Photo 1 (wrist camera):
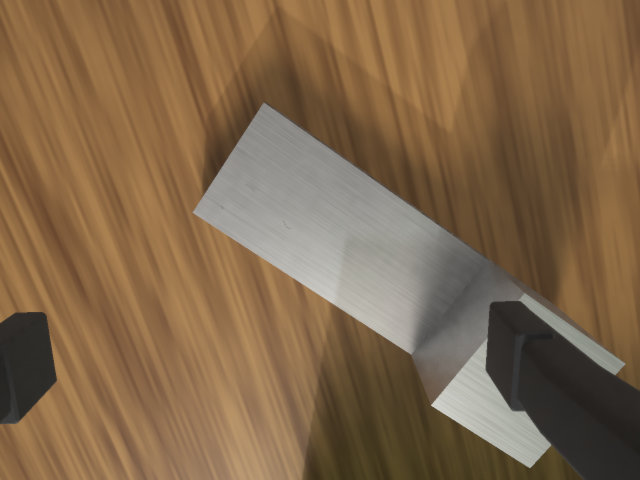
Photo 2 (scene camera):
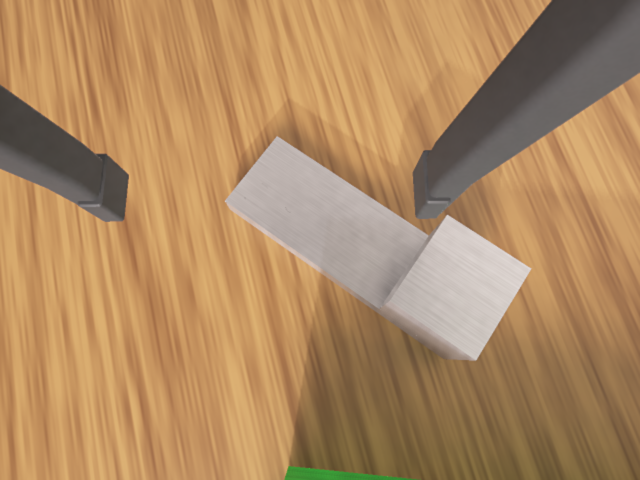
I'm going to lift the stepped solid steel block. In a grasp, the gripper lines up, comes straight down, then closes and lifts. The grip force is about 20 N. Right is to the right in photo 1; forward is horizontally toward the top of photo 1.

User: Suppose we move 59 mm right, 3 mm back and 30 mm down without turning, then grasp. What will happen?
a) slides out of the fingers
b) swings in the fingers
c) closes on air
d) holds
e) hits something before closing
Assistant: a

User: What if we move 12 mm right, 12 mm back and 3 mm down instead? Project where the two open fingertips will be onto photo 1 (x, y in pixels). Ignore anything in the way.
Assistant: [123, 391] and [532, 381]

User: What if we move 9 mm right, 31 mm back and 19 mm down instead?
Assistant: [141, 424] and [489, 416]
